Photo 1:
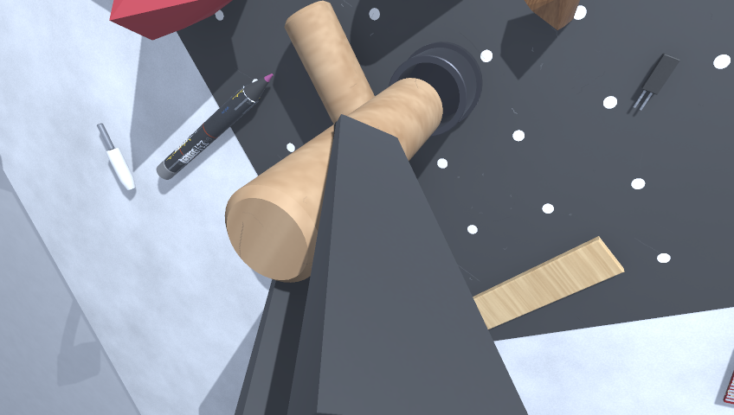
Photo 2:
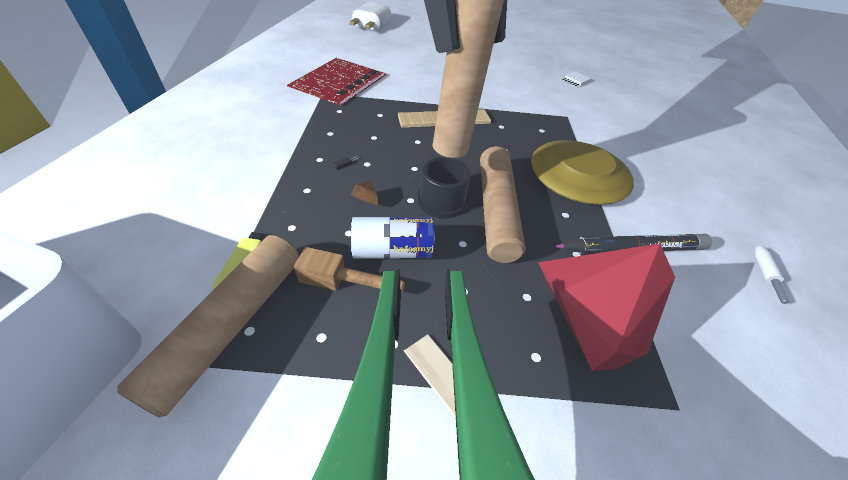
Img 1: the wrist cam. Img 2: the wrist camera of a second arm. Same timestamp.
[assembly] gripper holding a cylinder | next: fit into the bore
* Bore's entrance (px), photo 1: (425, 97)
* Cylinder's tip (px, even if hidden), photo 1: (413, 108)
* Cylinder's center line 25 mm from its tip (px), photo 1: (391, 127)
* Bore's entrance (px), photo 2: (446, 171)
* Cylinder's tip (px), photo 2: (450, 149)
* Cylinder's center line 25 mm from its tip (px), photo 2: (456, 114)
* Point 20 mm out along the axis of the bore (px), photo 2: (450, 146)
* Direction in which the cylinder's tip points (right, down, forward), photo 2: [-0.11, 0.67, 0.74]
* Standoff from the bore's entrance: 0.0175 m
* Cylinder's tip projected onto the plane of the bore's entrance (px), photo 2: (446, 171)
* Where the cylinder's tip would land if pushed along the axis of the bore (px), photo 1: (425, 98)
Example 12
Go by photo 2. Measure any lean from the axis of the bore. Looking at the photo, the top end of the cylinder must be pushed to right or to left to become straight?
left
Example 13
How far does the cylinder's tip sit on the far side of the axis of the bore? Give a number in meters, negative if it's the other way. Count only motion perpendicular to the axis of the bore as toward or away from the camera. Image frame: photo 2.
0.0002
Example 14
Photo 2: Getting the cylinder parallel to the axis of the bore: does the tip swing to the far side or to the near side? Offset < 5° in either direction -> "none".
none
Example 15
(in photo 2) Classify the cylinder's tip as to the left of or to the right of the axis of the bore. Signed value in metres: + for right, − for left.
0.0003
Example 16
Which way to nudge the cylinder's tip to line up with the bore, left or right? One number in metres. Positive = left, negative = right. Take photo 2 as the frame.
0.0003
